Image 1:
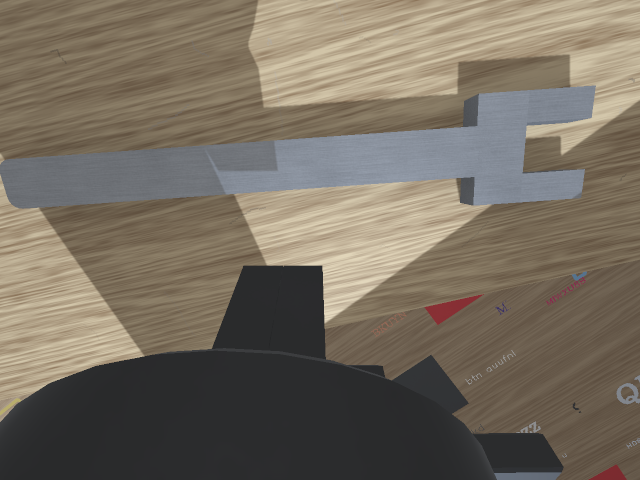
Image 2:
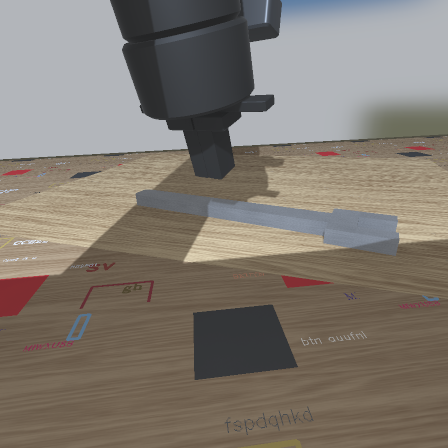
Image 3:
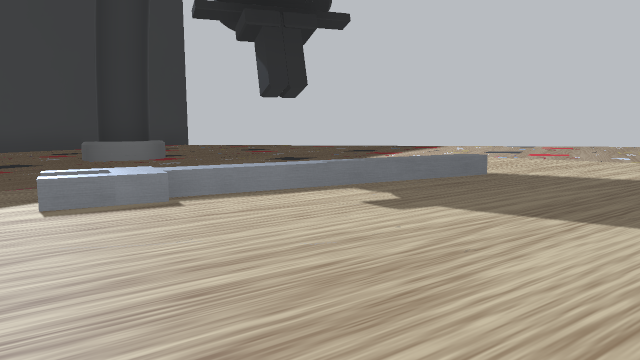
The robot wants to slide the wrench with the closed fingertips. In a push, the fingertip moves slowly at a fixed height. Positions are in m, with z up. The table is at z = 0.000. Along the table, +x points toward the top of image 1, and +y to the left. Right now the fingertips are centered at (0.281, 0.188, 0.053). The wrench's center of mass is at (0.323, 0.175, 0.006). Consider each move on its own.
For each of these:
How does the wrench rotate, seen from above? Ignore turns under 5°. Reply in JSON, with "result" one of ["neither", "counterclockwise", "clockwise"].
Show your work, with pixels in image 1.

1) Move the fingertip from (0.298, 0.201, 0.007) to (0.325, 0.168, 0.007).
Center of mass: (322, 163)
Path: (267, 217) to (337, 158)
Looking along the push, its line passes 0.003 m right of the center of mass.
That leaves almost no lever to turn it.
Answer: {"result": "neither"}

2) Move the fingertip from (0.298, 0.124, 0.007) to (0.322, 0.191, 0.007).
Center of mass: (322, 163)
Path: (430, 217) to (287, 163)
Looking along the push, its line passes 0.006 m left of the center of mass.
The fingertip meets that side 66° from head-on, so it slides along it, and the force ends up near the center of mass.
Answer: {"result": "neither"}
